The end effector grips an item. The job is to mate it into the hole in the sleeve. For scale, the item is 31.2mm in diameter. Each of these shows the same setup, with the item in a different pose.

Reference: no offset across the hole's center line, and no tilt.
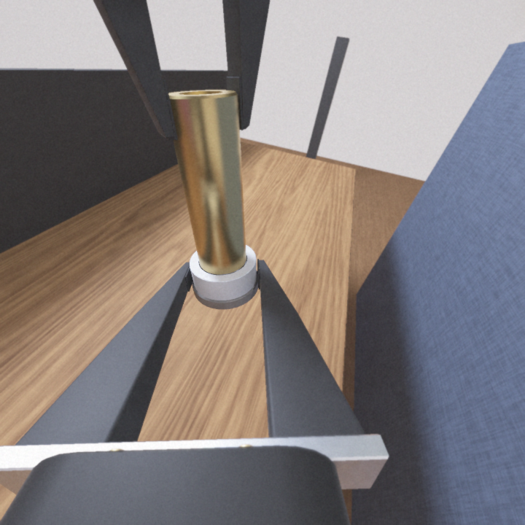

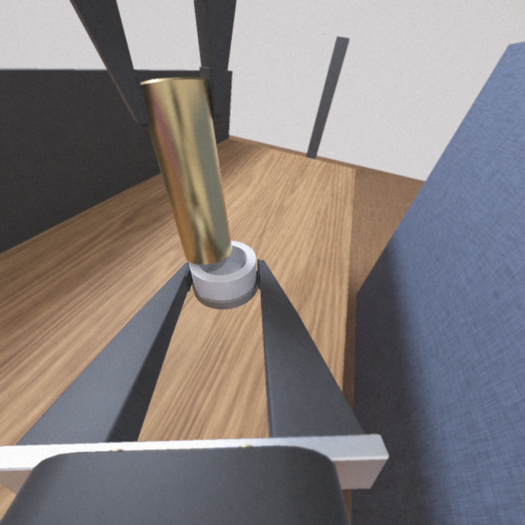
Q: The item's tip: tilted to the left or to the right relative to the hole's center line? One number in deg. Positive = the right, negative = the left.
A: 2.3

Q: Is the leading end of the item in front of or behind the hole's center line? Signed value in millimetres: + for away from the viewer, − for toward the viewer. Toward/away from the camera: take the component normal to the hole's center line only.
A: 4.2

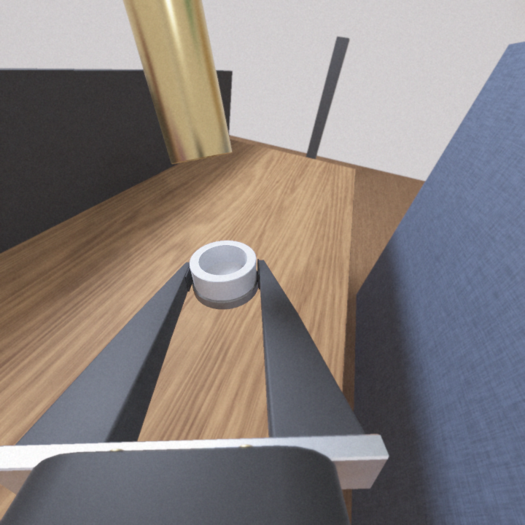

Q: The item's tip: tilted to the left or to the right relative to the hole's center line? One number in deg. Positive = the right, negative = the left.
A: 6.0

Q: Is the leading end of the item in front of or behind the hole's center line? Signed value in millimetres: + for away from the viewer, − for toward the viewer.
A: 4.3

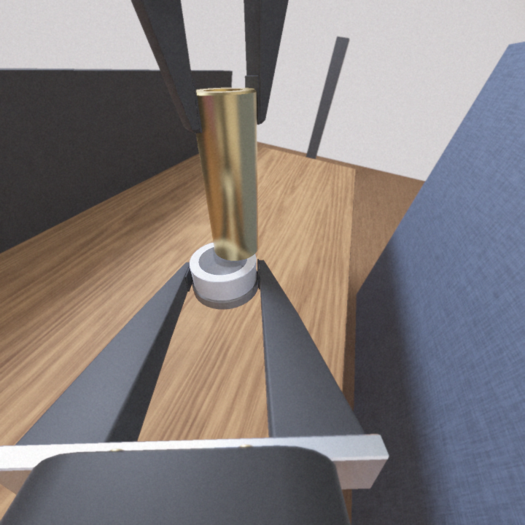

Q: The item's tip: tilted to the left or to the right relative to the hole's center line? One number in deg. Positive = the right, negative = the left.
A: 0.0

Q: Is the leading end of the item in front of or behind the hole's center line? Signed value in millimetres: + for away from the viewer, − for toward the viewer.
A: 12.0

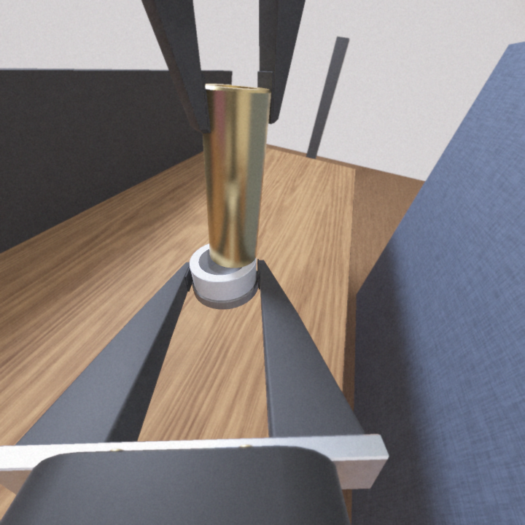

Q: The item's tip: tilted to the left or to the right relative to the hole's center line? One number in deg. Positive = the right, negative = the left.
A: -5.2

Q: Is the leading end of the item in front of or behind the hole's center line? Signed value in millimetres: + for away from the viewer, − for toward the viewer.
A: 2.5

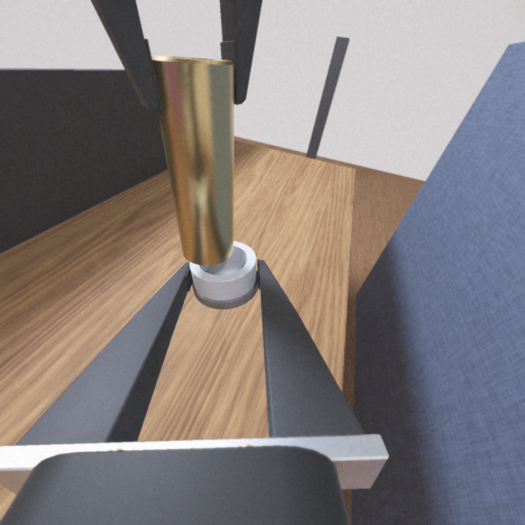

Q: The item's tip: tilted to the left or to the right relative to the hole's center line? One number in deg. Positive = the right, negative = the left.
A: -4.1

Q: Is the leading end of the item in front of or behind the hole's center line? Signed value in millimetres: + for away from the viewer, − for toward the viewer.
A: -2.8

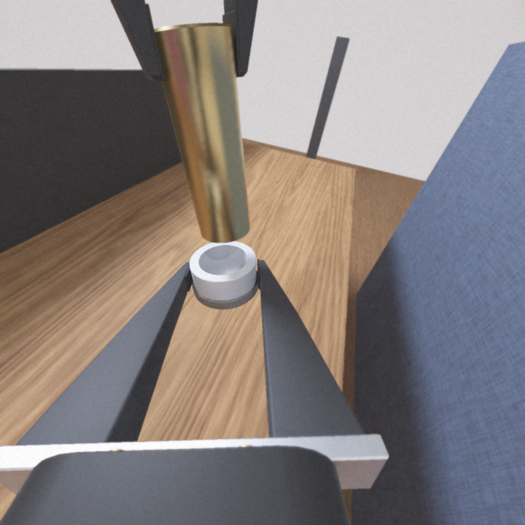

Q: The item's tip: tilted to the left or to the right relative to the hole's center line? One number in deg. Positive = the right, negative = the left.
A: 2.9

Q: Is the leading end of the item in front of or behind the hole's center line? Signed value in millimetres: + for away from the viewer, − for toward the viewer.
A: 4.3

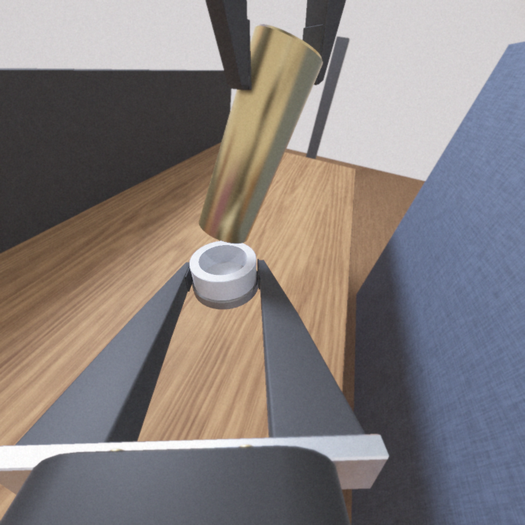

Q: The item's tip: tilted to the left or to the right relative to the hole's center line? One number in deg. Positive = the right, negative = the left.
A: -23.5

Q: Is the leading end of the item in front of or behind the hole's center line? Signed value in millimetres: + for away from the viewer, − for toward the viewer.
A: 0.1
